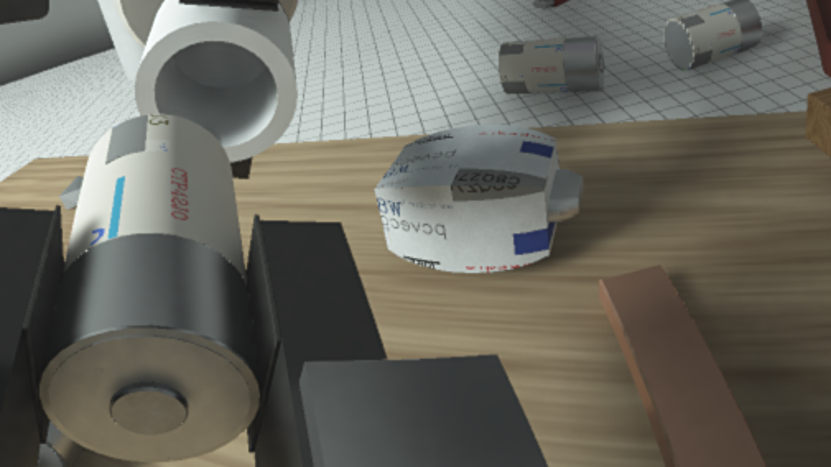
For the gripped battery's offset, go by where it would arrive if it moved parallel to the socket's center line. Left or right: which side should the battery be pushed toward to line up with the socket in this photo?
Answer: right
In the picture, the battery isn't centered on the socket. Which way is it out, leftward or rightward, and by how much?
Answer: Leftward, 8.3 mm
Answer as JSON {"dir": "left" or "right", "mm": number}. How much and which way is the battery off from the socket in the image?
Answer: {"dir": "left", "mm": 8.3}
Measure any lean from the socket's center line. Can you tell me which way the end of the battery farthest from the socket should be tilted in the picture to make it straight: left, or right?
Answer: Left
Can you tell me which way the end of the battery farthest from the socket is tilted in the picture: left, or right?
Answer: Right
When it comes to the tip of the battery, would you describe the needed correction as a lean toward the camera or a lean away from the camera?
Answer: Toward
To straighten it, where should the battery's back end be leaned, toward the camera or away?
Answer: It should be leaned away from the camera.
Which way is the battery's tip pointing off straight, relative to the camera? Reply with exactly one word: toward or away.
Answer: away
